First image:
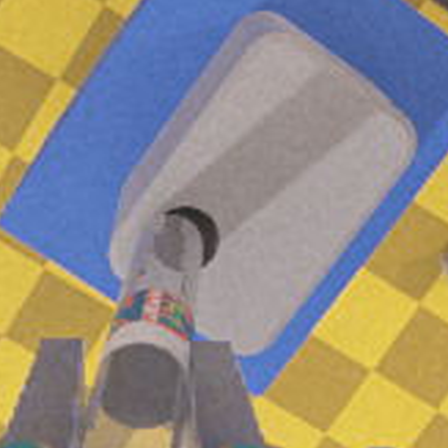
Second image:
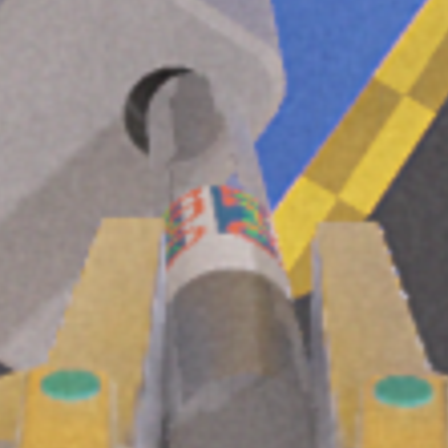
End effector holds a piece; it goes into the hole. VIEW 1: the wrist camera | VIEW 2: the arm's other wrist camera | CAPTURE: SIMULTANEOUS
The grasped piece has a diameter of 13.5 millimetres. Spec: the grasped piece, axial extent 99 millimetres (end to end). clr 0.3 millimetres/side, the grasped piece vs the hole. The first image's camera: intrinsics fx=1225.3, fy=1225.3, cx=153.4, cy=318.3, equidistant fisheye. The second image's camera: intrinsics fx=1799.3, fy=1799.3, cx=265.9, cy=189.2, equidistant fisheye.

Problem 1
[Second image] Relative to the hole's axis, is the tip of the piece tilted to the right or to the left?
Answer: Left

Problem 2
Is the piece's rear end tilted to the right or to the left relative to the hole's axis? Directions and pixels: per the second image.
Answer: Right

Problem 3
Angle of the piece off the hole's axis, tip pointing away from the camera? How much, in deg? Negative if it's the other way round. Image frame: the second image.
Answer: 0

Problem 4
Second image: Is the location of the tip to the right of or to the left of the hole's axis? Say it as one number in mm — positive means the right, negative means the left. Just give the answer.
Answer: 3.2

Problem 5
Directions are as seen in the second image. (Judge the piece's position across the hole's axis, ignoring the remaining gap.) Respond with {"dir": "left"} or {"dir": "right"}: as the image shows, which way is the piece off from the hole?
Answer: {"dir": "right"}

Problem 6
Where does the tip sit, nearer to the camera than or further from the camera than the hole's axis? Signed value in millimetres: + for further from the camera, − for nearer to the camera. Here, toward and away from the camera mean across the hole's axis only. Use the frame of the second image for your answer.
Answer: -0.6

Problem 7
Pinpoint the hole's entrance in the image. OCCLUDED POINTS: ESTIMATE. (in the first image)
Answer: (185, 239)

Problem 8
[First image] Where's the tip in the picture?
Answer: (169, 245)

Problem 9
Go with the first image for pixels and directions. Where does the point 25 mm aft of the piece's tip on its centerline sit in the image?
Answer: (161, 283)

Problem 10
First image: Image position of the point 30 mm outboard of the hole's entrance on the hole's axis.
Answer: (185, 284)

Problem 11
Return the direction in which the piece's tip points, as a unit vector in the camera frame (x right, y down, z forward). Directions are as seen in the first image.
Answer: [0.07, -0.33, 0.94]

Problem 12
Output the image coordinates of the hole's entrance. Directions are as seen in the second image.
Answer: (173, 114)

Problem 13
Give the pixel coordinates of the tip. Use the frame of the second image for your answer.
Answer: (196, 117)

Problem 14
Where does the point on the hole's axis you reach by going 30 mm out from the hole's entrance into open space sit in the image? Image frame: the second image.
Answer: (171, 184)

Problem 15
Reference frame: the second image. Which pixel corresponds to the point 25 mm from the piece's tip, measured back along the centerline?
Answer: (205, 174)

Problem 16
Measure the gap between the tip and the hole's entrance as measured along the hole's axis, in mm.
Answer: 2.8

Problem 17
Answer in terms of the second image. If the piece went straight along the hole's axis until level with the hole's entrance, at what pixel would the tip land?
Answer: (196, 111)

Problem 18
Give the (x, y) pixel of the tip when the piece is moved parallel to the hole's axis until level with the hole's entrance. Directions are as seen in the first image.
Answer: (169, 241)
